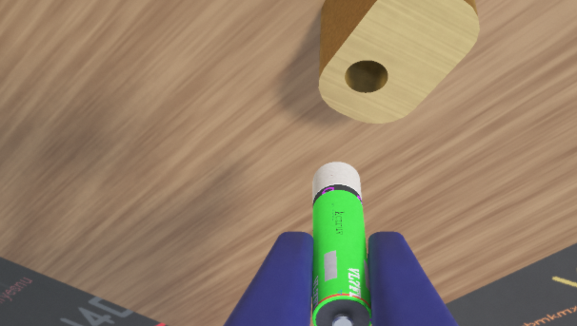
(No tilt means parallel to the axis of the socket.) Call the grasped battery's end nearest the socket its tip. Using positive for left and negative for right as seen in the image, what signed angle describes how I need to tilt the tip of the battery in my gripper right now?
-2.1°
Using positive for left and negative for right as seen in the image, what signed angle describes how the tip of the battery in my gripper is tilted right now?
2.1°
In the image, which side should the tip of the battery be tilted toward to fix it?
Right
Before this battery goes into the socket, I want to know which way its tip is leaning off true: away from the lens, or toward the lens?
Away from the lens
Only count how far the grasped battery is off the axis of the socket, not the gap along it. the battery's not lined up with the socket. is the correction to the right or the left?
to the right
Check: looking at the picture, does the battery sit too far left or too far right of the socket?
Too far left
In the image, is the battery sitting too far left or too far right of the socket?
Left
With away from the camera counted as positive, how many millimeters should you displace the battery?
7.3 mm
